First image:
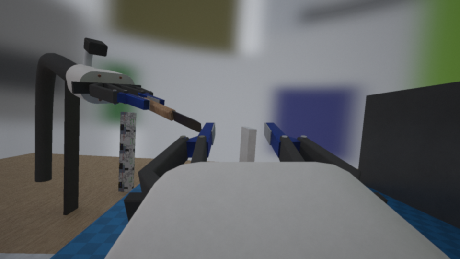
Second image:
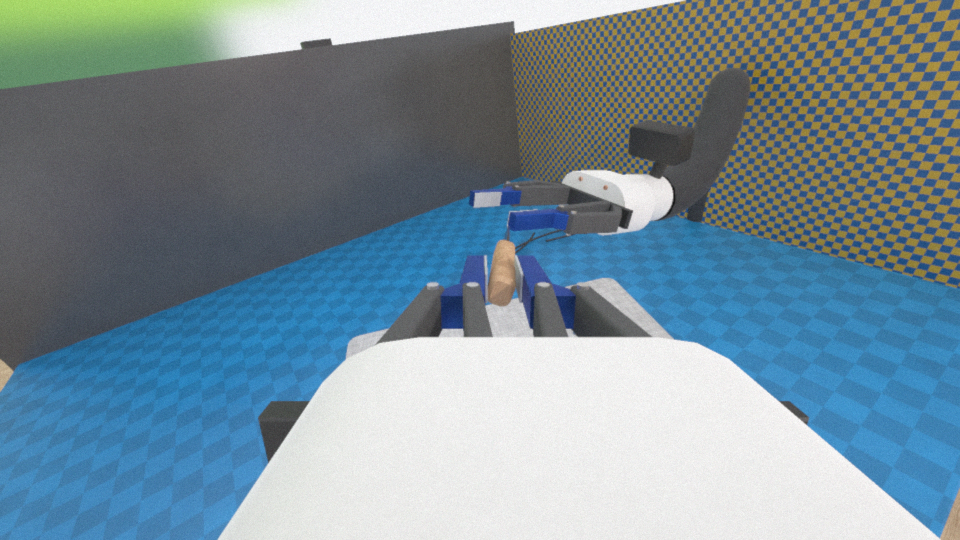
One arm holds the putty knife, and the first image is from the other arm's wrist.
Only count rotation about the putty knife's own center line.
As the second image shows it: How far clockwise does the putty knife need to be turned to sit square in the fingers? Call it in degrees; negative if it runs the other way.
-18
